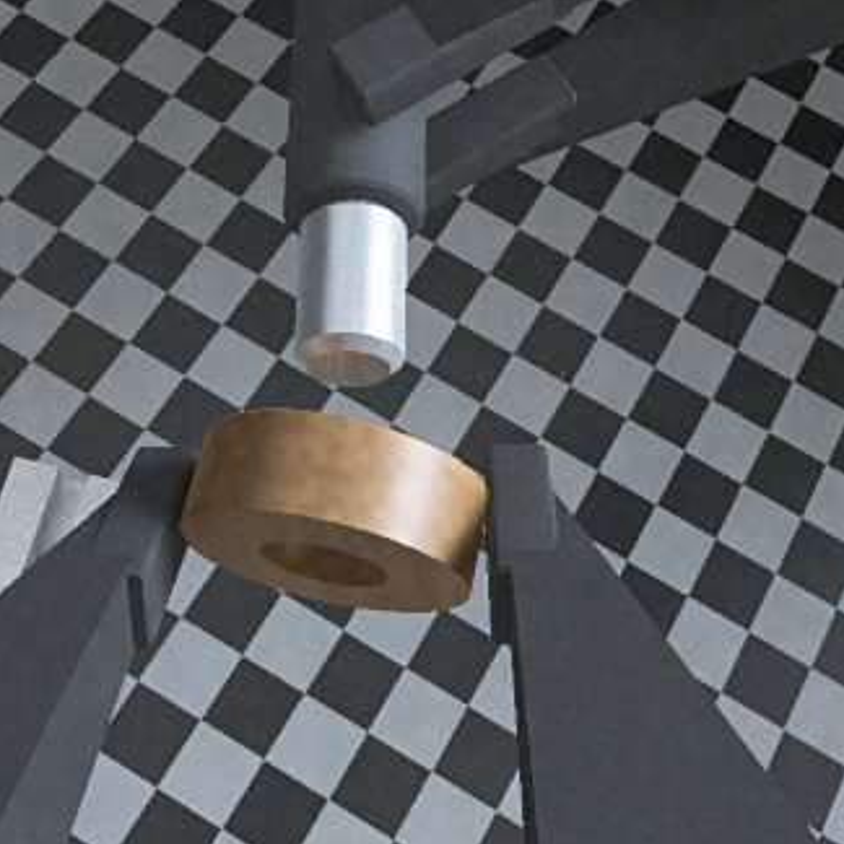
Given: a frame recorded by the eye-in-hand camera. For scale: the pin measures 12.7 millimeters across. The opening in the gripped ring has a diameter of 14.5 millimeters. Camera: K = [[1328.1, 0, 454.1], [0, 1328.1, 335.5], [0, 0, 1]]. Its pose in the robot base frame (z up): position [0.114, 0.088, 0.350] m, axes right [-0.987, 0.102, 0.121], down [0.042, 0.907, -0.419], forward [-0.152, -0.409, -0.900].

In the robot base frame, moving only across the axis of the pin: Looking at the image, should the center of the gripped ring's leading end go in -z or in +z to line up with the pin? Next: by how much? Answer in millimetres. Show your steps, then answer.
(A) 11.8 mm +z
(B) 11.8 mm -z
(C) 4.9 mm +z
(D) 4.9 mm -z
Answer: Move right ≈ -0.2 mm, along [-0.99, 0.10, 0.04]
Move away from the camera ≈ -4.9 mm, along [-0.03, 0.03, -1.00]
z: -0.2 × 0.04 + -4.9 × -1.0 = 4.9 mm
=> C

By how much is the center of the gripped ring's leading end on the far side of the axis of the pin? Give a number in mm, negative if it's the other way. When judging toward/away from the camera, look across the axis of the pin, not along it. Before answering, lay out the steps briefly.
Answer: Leading end at [347, 470], pin at [349, 369]
Gap along the axis ≈ 10.4 mm
Pushed straight on, it lands at [350, 387]
Its miss has a component of 17.7 px away from the camera
Scale that way ≈ 3.63 px/mm
Offset = 17.7 / 3.63 = 4.9 mm
=> 4.9

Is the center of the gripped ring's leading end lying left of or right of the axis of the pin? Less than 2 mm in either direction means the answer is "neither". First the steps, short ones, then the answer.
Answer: Leading end at [347, 470], pin at [349, 369]
Gap along the axis ≈ 10.4 mm
Pushed straight on, it lands at [350, 387]
Its miss has a component of 1.9 px right
Scale that way ≈ 8.68 px/mm
Offset = 1.9 / 8.68 = 0.2 mm
=> neither

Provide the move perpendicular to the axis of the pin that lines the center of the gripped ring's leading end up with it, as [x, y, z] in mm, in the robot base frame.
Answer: [0.4, -0.2, 4.9]

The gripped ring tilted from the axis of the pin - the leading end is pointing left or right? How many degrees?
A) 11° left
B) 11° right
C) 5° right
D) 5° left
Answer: B

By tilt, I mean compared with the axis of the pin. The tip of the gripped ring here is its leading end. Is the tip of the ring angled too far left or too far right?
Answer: Too far right

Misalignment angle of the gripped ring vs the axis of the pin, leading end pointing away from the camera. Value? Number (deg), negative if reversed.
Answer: -1

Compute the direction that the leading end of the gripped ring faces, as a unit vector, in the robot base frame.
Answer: [-0.29, -0.96, 0.00]

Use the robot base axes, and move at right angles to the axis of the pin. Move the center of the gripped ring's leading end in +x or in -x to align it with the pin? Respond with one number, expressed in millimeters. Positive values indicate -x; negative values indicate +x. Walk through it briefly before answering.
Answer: Move right ≈ -0.2 mm, along [-0.99, 0.10, 0.04]
Move away from the camera ≈ -4.9 mm, along [-0.03, 0.03, -1.00]
x: -0.2 × -0.99 + -4.9 × -0.03 = 0.3 mm
=> -0.3

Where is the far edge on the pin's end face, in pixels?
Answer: [348, 386]

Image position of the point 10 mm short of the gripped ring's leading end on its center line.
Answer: [327, 554]

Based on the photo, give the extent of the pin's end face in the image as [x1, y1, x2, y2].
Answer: [306, 351, 391, 386]

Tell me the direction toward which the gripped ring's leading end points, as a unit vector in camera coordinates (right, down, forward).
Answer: [0.19, -0.88, 0.44]

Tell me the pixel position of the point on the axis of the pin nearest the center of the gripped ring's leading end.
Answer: [346, 454]
